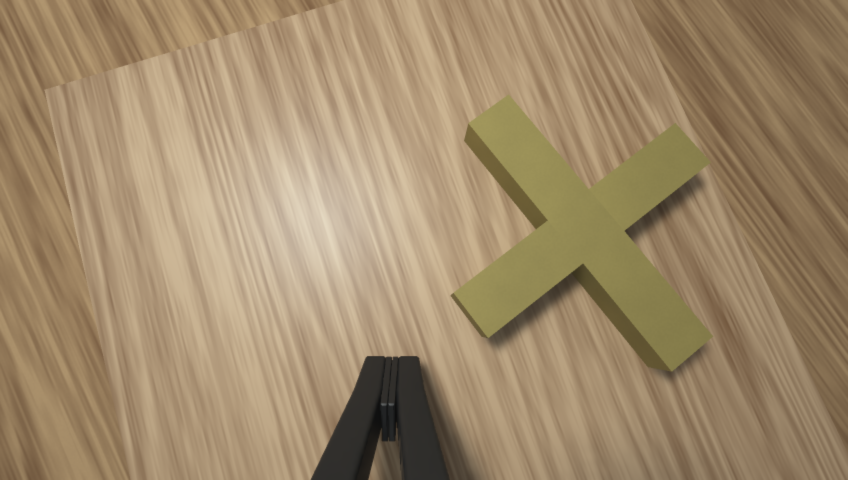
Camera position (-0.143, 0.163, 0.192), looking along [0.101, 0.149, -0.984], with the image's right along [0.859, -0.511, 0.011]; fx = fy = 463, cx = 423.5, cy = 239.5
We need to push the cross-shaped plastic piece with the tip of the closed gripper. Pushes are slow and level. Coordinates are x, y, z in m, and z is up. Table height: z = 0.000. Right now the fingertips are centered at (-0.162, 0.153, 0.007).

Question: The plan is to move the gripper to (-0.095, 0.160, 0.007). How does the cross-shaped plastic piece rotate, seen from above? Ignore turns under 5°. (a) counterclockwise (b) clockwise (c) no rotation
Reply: c

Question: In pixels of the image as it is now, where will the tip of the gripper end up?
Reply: (527, 270)

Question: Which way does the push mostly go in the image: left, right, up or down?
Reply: right
